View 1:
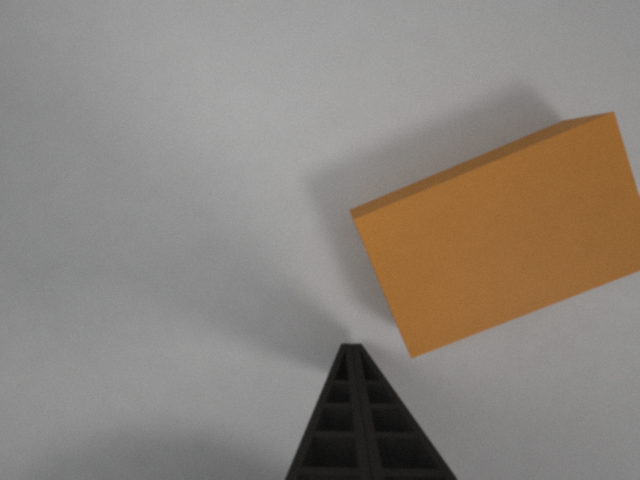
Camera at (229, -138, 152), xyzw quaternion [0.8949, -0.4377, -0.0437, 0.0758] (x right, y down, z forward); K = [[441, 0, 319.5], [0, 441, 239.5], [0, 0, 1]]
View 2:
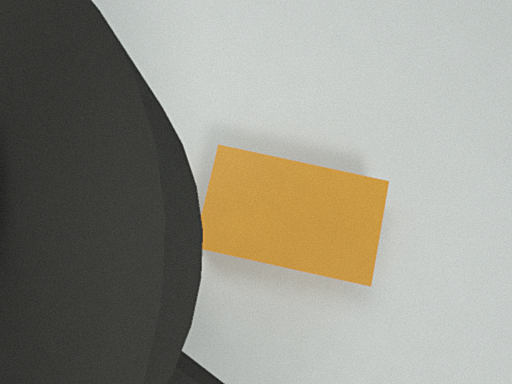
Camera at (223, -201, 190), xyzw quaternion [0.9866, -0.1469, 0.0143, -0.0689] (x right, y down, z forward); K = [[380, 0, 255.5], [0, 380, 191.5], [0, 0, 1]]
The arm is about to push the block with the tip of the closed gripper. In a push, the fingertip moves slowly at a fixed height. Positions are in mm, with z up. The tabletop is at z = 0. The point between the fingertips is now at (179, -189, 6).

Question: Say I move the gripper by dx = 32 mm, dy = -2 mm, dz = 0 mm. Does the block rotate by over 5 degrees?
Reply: No.

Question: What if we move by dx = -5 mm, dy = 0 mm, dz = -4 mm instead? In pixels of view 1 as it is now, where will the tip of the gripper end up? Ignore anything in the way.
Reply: (341, 371)

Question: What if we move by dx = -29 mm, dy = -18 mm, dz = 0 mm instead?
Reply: (339, 452)

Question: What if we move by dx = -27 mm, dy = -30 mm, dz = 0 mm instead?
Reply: (368, 465)

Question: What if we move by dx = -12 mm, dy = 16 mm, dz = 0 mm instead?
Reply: (294, 363)

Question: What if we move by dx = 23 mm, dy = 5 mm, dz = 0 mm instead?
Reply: (380, 307)
